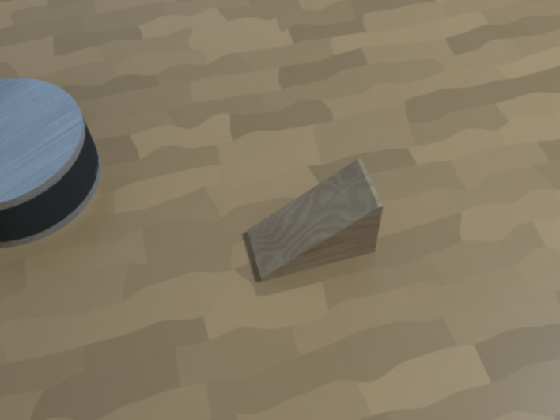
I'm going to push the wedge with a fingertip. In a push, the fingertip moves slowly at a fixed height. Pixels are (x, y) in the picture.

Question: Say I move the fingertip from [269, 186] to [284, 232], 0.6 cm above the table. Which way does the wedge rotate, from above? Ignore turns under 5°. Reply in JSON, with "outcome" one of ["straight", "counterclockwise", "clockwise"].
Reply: {"outcome": "counterclockwise"}
